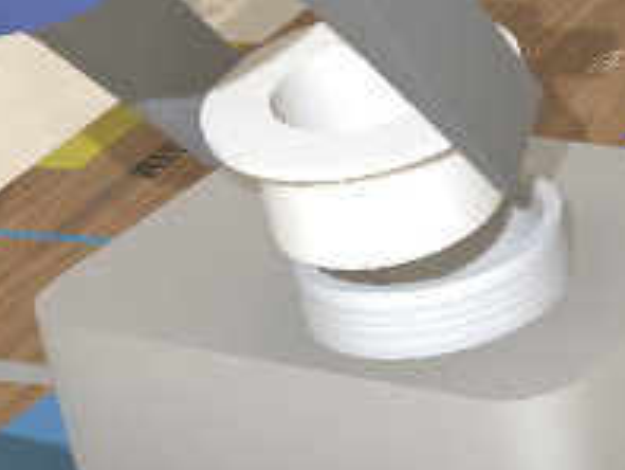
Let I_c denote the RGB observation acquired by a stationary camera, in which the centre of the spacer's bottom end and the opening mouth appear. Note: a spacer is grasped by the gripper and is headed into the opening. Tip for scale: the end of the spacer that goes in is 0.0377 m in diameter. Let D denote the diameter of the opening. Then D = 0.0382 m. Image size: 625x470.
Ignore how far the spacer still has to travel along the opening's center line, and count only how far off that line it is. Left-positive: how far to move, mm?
-5.1 mm
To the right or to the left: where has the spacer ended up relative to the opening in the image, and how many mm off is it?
To the left, 5.1 mm
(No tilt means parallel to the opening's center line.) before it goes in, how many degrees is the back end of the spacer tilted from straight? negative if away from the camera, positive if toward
+5°
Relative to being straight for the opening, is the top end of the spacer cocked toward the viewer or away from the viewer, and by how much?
Toward the viewer, 5°
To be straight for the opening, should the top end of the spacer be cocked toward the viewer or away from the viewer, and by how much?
Away from the viewer, 5°
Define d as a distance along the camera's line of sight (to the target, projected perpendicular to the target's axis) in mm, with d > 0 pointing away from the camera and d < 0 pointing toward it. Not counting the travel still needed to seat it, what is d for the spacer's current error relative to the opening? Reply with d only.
3.4
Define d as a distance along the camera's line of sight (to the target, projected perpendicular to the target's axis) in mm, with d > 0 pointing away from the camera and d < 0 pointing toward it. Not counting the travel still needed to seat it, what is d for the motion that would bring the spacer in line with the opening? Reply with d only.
-3.4
